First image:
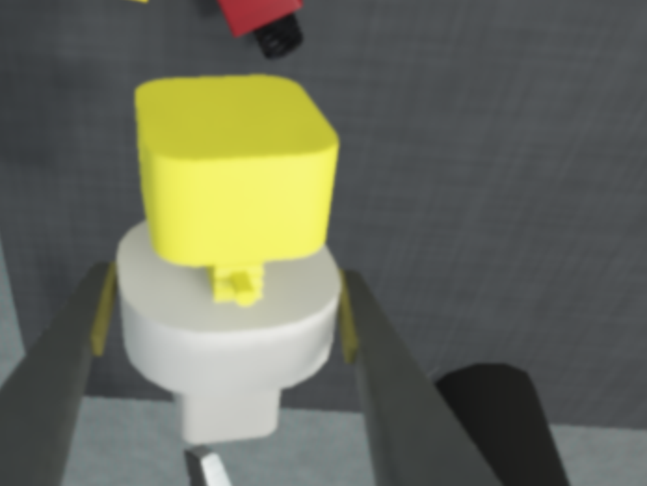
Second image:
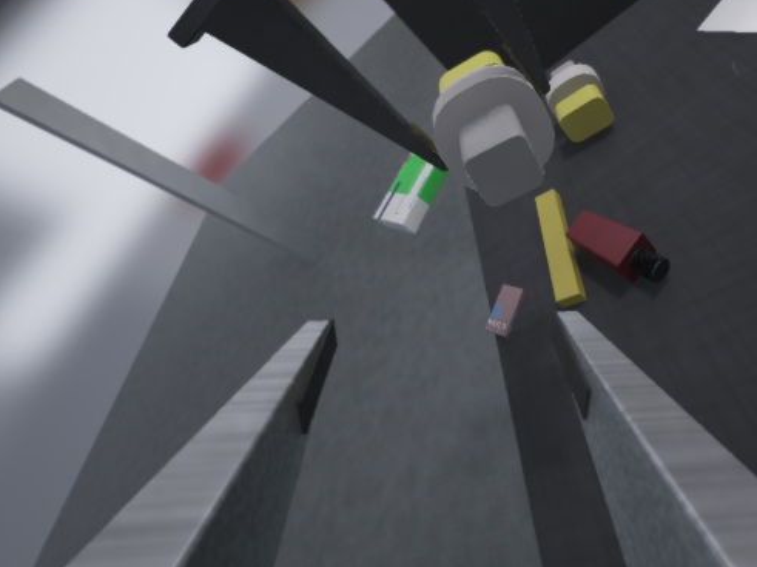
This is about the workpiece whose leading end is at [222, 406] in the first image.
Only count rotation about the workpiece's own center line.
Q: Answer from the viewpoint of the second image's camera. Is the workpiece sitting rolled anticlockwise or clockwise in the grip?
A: clockwise

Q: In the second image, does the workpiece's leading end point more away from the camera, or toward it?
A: toward

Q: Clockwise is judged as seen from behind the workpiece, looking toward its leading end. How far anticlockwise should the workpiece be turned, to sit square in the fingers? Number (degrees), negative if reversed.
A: -11
